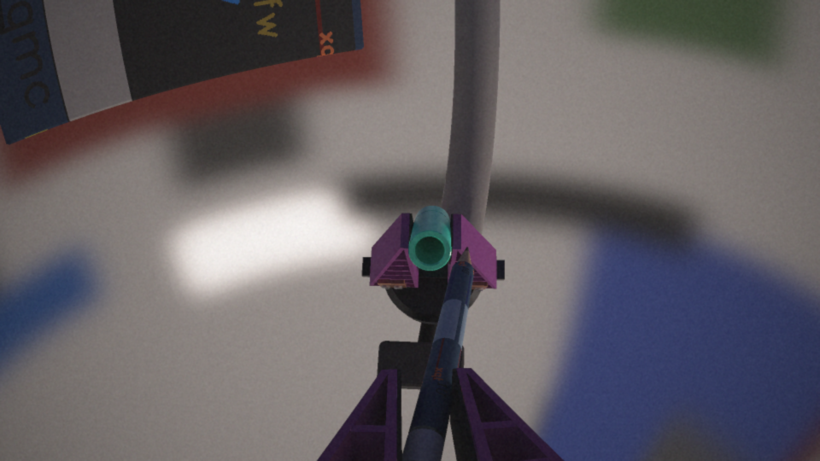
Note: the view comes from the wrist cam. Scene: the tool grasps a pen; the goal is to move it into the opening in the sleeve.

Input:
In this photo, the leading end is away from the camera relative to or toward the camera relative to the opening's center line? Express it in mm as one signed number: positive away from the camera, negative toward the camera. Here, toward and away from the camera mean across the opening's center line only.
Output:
-1.2
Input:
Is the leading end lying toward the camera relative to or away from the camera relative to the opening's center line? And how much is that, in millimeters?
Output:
toward, 1.2 mm
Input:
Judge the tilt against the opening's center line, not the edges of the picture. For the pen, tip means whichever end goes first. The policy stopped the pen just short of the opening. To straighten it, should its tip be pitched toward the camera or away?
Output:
Its tip should be pitched away from the camera.
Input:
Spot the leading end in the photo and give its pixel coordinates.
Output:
x=467, y=247
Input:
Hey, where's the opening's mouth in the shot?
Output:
x=429, y=251
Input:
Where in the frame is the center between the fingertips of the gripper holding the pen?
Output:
x=426, y=396
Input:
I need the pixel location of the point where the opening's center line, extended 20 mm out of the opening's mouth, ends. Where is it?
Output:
x=427, y=269
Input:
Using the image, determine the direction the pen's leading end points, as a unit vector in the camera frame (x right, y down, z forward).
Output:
[0.20, -0.39, 0.90]
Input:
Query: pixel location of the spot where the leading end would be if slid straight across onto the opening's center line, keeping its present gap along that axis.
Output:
x=429, y=251
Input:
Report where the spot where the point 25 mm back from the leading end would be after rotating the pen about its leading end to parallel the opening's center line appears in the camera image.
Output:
x=470, y=271
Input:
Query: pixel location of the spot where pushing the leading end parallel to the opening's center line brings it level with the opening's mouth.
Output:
x=467, y=247
